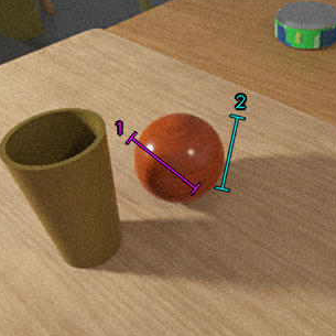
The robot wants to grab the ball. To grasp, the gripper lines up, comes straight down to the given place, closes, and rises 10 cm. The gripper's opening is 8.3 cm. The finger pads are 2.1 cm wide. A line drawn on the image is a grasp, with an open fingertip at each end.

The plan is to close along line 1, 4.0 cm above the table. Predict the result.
It's held firmly, and lifts cleanly.
